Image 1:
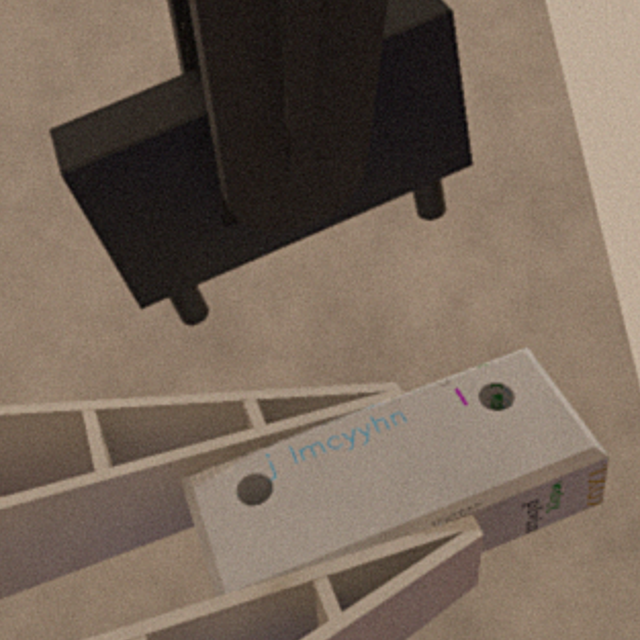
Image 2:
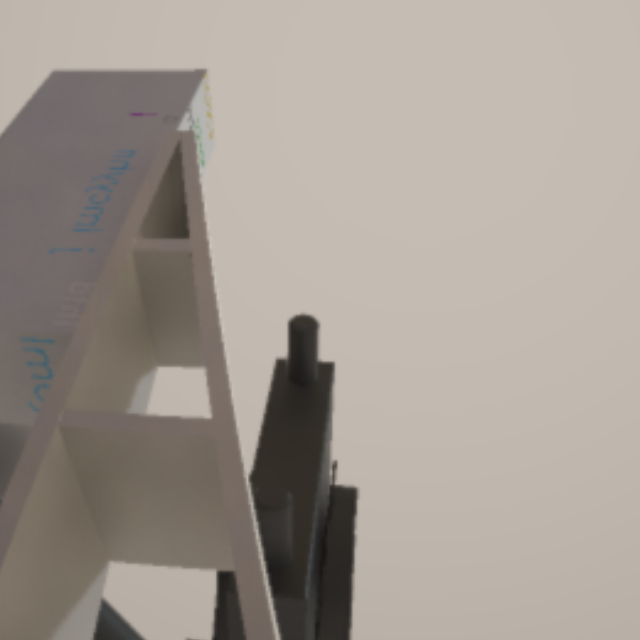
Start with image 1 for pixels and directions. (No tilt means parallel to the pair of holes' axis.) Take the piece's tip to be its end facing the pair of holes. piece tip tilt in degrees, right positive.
5.8
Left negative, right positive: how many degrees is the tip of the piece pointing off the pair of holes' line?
5.8°
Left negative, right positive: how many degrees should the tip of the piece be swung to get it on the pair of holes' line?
-5.8°
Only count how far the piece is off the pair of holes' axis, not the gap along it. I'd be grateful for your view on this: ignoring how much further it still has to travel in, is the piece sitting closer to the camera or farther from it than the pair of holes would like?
farther
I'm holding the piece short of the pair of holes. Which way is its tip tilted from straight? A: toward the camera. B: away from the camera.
B
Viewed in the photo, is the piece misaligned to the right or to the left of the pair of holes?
Left
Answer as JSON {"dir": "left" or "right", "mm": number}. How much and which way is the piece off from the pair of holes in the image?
{"dir": "left", "mm": 6.3}
